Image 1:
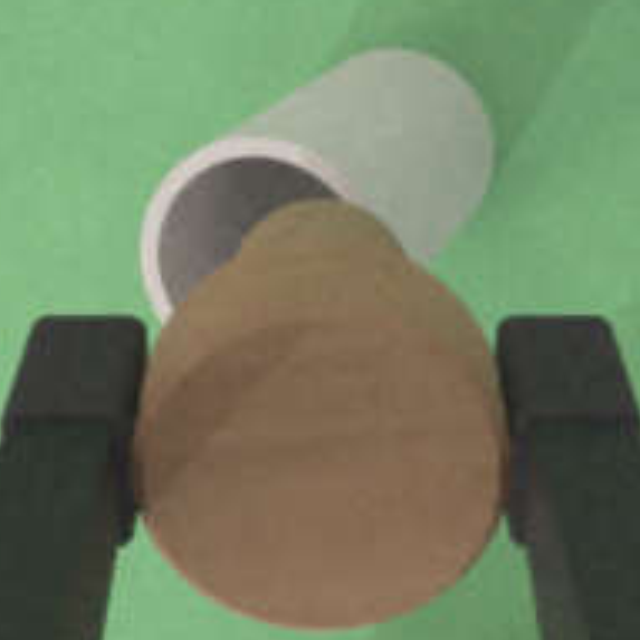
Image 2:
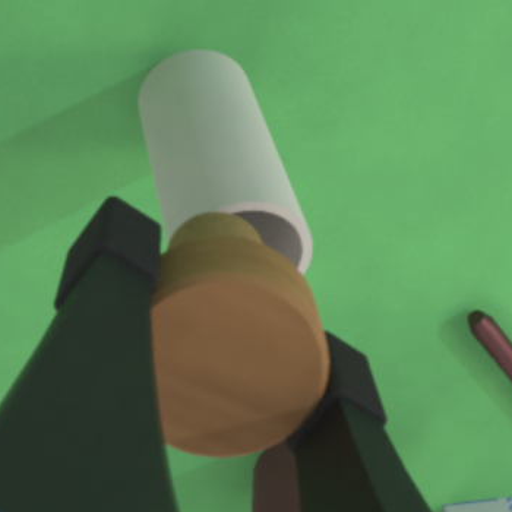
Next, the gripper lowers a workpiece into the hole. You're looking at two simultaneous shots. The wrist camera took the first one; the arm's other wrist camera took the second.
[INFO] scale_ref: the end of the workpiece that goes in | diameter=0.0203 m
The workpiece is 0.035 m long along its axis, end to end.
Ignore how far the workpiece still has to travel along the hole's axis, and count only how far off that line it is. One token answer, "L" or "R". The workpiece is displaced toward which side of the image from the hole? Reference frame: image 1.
R
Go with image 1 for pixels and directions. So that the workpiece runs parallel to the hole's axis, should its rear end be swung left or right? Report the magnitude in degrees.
left, 16.0 degrees
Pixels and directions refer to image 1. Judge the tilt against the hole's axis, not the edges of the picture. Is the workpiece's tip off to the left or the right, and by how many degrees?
The left, 16.0°
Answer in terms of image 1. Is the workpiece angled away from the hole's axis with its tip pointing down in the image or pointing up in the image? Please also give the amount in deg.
up, 7.8 degrees
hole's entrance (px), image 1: [261, 264]
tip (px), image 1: [321, 281]
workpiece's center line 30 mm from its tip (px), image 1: [321, 443]
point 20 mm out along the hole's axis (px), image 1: [187, 327]
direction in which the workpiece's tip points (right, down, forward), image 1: [0.00, -0.41, 0.91]
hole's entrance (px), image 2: [243, 258]
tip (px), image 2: [215, 257]
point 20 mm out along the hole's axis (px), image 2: [269, 342]
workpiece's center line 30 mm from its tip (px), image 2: [221, 350]
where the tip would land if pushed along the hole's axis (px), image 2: [211, 243]
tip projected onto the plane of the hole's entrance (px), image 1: [332, 271]
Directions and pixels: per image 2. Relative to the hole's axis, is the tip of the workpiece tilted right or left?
right
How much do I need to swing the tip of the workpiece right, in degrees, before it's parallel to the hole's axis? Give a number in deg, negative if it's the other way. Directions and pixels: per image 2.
-4.5
